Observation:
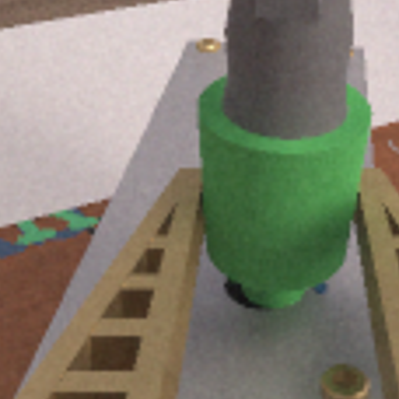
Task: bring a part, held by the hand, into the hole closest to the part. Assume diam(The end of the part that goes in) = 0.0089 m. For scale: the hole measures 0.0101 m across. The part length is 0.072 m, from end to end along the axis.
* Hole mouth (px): (262, 285)
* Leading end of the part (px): (273, 285)
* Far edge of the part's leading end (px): (274, 264)
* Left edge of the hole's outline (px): (224, 284)
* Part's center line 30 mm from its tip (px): (286, 84)
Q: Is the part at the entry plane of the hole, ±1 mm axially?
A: Yes
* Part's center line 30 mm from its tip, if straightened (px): (278, 76)
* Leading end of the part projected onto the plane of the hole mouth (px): (273, 288)
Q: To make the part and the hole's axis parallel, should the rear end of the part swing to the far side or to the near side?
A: Far side
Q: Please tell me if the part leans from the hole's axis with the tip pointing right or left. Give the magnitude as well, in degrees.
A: Left, 2°
